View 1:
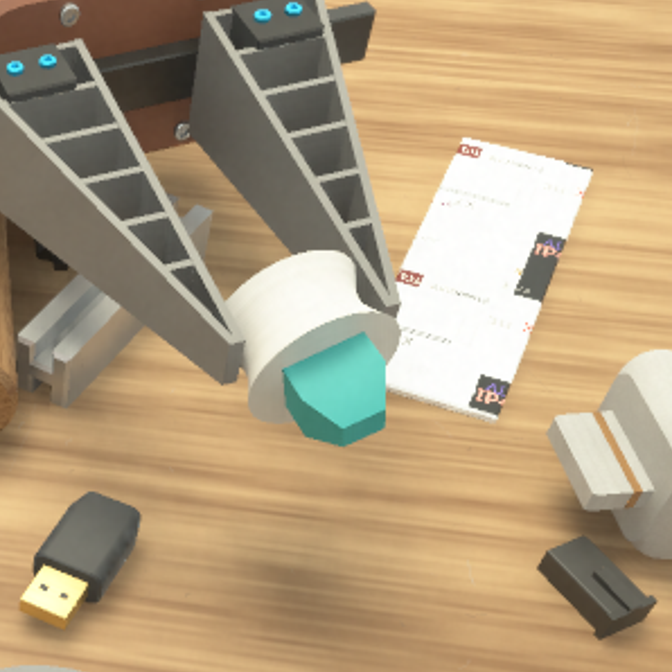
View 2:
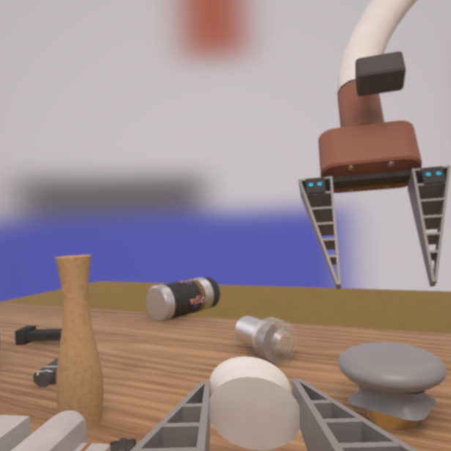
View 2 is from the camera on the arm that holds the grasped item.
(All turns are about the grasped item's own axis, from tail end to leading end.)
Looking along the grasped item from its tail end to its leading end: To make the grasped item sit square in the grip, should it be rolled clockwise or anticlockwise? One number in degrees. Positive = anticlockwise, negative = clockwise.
16
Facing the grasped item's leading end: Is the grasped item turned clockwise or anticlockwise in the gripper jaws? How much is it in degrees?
Anticlockwise, 16°
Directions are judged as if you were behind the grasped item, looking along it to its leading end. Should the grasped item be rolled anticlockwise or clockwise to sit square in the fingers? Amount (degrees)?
Anticlockwise, 16°
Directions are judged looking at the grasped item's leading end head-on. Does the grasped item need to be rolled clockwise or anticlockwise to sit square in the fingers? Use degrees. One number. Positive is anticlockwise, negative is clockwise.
-16
